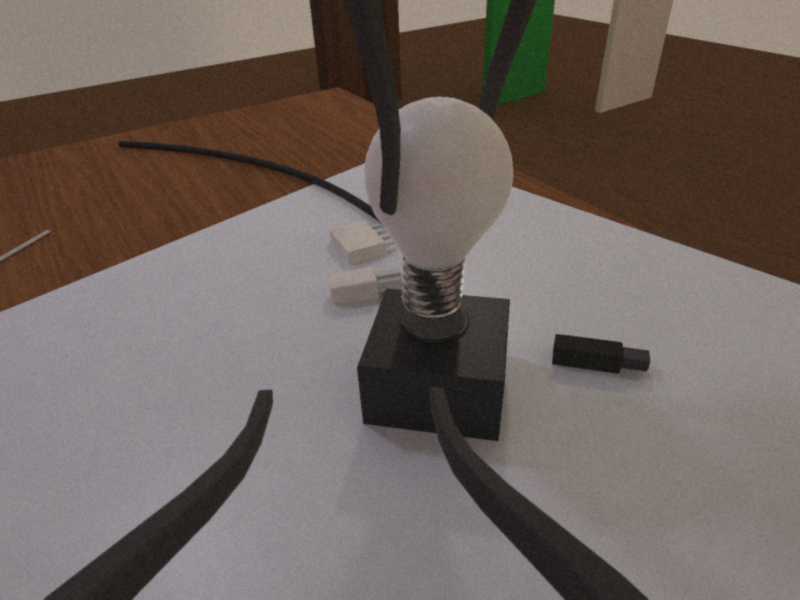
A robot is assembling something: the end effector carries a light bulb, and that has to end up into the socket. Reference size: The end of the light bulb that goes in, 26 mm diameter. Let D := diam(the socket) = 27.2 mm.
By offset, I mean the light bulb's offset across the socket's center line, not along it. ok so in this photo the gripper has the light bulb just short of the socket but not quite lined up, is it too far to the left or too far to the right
too far to the left
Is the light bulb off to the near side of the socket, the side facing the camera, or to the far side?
far
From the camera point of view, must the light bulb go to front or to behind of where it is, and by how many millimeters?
To front, 1.6 mm
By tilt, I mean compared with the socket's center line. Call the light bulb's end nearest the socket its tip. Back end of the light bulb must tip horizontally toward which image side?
Left
